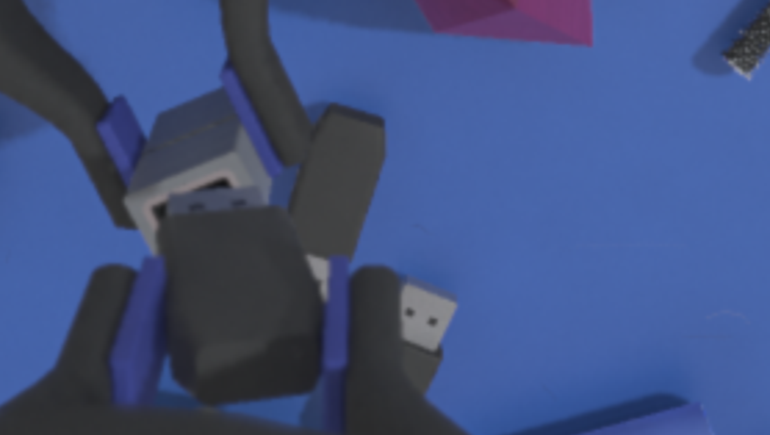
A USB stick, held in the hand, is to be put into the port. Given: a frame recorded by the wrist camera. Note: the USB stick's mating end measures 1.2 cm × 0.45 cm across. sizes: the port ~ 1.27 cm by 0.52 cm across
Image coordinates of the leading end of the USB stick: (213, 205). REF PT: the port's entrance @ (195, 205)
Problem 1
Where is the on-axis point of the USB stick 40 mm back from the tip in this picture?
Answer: (254, 355)

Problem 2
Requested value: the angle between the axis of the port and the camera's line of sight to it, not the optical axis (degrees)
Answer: 29°

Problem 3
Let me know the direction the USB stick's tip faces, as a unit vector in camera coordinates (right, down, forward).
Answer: [-0.23, -0.16, 0.96]

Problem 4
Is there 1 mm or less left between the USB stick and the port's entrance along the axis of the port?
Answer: No

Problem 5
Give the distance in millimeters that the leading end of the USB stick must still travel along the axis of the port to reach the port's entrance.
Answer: 19.1 mm

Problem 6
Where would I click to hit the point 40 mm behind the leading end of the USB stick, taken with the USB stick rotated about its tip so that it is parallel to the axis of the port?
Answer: (165, 402)

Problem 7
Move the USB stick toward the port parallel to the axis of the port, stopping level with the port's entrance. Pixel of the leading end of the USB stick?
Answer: (229, 141)

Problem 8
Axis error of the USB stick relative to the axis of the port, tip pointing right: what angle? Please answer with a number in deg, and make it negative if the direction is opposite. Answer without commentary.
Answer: -11

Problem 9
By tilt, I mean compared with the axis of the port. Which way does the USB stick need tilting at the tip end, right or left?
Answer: Right

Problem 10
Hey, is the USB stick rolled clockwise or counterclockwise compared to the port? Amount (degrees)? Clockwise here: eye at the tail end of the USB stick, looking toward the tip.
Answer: Clockwise, 24°

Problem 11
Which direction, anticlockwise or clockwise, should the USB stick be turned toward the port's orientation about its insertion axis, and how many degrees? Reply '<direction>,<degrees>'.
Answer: anticlockwise,24

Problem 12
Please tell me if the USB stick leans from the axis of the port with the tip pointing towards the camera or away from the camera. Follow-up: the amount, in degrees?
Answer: Away, 10°

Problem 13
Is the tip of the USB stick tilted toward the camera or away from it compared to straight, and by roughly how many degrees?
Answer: Away from the camera, 10°

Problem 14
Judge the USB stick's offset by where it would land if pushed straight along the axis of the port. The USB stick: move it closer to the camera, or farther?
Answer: Farther

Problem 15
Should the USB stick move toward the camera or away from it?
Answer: away
